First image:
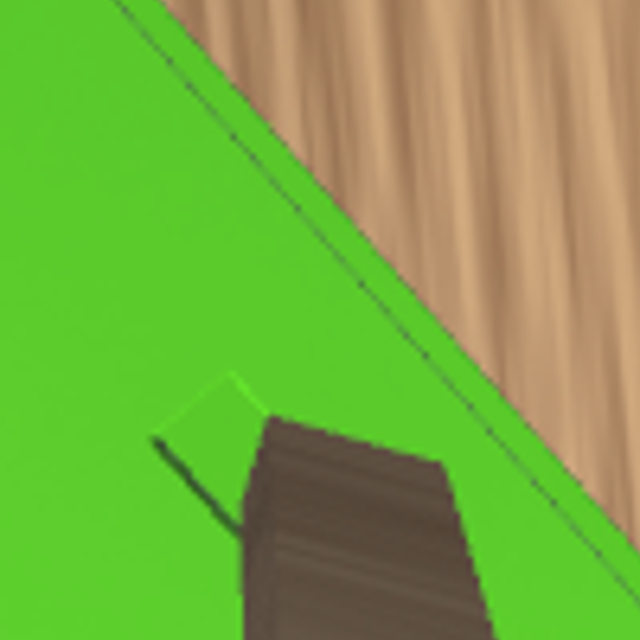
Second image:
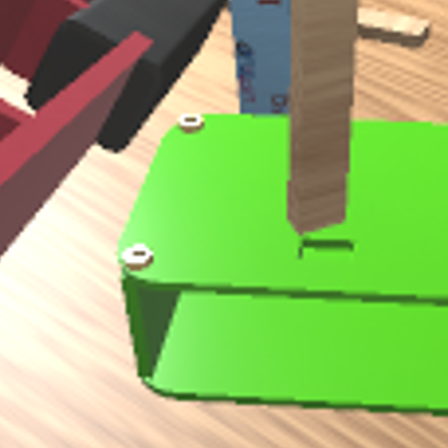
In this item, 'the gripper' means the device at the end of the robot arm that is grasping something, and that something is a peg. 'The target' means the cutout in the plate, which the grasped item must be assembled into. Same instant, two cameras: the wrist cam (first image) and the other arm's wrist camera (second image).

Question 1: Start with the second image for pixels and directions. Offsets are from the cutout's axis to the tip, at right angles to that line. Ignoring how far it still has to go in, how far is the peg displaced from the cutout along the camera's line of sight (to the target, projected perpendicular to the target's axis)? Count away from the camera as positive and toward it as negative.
-4.6 mm

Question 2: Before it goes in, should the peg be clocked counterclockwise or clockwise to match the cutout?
clockwise

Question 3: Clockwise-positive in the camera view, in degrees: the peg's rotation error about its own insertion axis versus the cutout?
-33°
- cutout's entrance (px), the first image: [250, 474]
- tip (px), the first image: [342, 483]
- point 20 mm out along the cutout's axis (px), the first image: [270, 571]
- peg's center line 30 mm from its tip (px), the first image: [362, 617]
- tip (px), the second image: [316, 220]
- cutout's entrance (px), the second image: [326, 249]
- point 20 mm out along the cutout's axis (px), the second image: [323, 168]
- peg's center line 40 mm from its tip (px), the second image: [323, 36]
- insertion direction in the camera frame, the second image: [0.00, 0.82, 0.58]
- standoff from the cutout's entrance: 11.2 mm
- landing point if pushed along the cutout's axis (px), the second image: [318, 265]
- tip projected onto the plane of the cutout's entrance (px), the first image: [326, 432]

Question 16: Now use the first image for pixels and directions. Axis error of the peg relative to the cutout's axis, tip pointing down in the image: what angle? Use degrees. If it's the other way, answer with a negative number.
3

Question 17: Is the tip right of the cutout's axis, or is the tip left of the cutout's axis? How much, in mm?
right, 4.2 mm

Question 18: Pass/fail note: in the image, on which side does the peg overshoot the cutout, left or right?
Right
